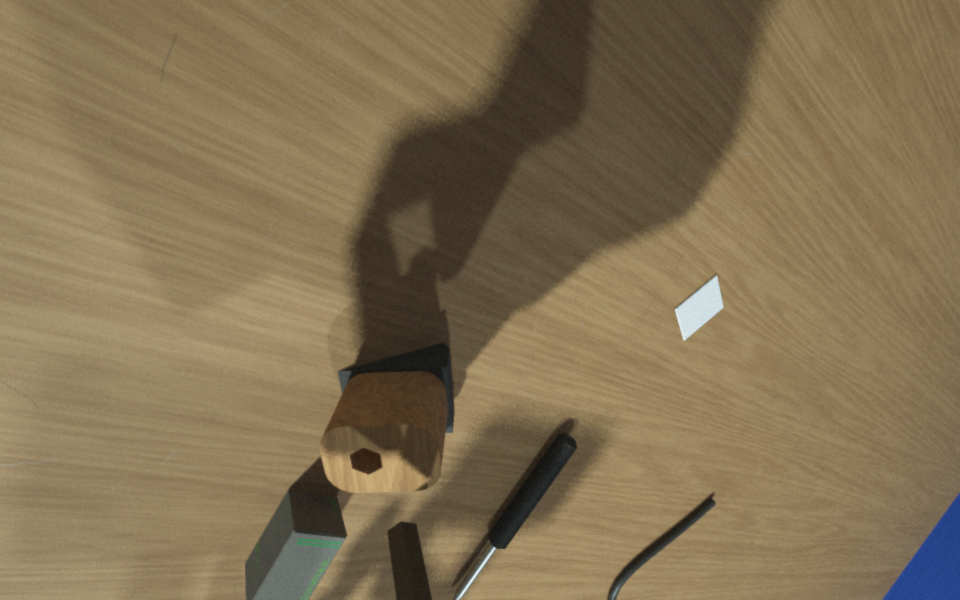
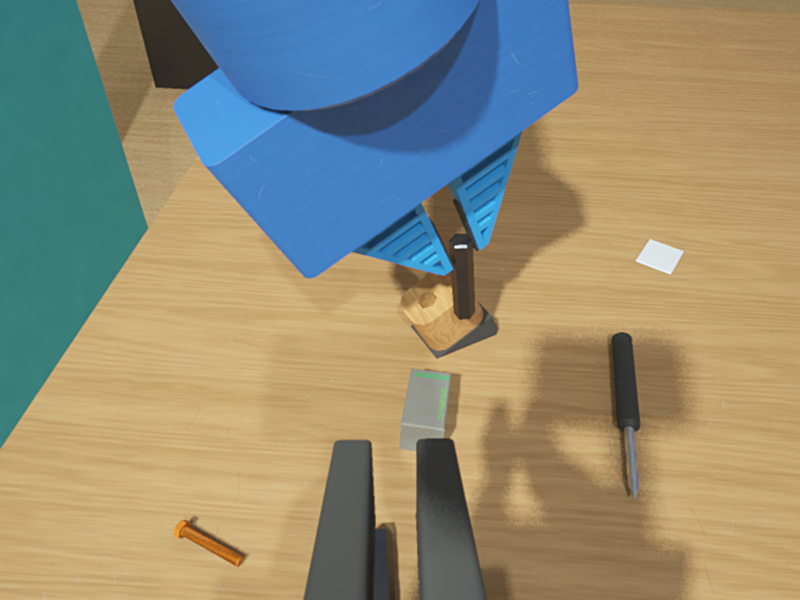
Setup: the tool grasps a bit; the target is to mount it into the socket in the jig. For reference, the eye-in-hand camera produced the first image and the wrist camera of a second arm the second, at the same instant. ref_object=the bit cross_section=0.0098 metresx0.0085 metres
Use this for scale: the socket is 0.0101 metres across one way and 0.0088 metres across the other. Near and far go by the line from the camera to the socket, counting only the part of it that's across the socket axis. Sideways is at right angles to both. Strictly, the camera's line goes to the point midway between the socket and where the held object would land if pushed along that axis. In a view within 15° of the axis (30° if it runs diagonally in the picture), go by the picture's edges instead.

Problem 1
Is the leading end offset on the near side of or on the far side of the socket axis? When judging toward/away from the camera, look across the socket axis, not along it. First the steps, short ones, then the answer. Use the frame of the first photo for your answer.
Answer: The first photo: leading end at (402, 531), socket at (366, 461)
The second photo: leading end at (464, 313), socket at (427, 299)
Let g be the gap along the axis, d the offset away from the first photo's camera, and s the offset to the right in the first photo
s ≈ 14.8 mm
In the first photo it looks 16.1 mm out along the axis: 0.71 g + 0.7 d - 0.05 s = 16.1
In the second photo it looks -14.1 mm out along the axis: 0.62 g - 0.77 d - 0.14 s = -14.1
Solving: g = 4.6 mm, d = 19.4 mm
Final answer: far side
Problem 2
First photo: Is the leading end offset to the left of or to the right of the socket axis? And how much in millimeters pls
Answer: right, 14.8 mm
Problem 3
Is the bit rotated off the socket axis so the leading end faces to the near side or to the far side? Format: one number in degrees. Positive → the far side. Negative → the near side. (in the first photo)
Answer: 5
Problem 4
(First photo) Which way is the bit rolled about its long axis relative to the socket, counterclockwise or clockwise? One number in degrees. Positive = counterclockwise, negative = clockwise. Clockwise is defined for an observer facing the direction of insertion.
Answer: -2
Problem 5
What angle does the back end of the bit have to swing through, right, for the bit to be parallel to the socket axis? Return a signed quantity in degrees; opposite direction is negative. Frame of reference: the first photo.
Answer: -16
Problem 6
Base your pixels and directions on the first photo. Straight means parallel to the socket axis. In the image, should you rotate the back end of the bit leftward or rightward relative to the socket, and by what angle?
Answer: Leftward, 16°
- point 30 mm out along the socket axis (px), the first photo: (335, 558)
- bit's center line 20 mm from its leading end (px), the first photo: (413, 595)
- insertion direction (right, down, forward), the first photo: [0.00, -0.42, 0.91]
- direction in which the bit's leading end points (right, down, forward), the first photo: [-0.29, -0.39, 0.87]
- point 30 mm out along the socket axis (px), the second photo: (404, 264)
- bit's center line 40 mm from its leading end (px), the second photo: (460, 247)
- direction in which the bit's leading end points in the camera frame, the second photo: [0.12, 0.68, 0.72]
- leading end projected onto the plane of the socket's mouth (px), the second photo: (467, 318)
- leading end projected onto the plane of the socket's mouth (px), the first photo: (404, 518)
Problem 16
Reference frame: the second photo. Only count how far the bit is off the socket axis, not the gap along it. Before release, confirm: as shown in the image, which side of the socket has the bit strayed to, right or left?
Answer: Right
